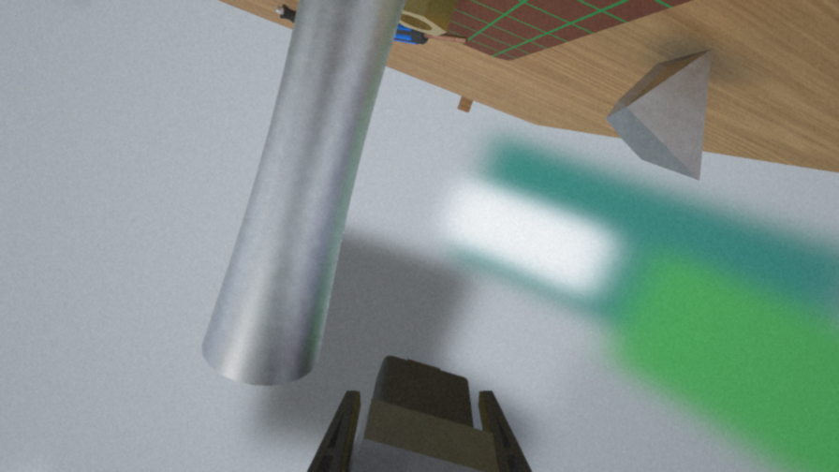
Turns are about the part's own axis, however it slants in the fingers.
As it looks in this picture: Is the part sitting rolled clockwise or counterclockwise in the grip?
clockwise

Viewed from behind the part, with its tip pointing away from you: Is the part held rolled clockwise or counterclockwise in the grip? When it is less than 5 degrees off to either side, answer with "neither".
clockwise

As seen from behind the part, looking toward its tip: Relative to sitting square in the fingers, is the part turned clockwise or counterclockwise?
clockwise
